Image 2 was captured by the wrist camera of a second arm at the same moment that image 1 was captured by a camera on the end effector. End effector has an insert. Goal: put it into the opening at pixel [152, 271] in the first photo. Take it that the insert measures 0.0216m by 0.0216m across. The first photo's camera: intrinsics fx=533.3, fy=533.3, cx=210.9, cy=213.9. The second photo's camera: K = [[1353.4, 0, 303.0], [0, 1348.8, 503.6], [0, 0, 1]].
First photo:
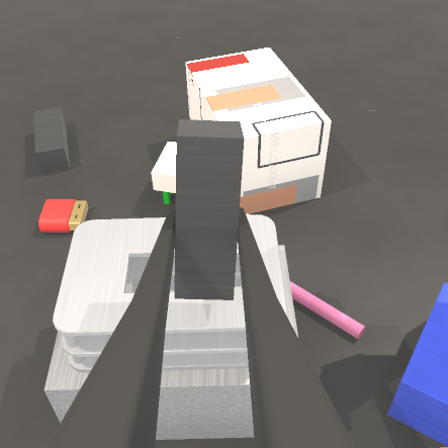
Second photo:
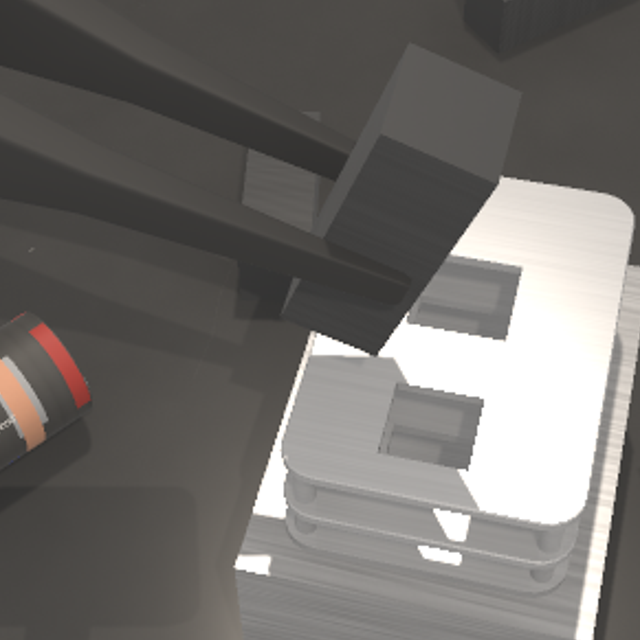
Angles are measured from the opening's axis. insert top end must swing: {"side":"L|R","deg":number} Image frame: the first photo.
{"side":"L","deg":6.7}
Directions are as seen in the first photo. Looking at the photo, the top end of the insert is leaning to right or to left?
right
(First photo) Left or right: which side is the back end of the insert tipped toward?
Right
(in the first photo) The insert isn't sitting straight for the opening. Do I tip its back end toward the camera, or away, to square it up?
Toward
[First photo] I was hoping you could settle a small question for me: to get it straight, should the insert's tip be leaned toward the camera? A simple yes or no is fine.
No
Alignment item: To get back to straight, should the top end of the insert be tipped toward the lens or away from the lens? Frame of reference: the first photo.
The top end should be tipped 18.9° toward the lens.
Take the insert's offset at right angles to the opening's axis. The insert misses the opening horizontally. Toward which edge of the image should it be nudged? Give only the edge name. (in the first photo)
left
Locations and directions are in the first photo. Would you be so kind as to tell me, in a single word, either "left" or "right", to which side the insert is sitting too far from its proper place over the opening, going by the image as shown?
right
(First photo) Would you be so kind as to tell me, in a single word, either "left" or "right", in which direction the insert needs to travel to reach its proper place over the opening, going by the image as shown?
left
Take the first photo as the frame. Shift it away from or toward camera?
Away
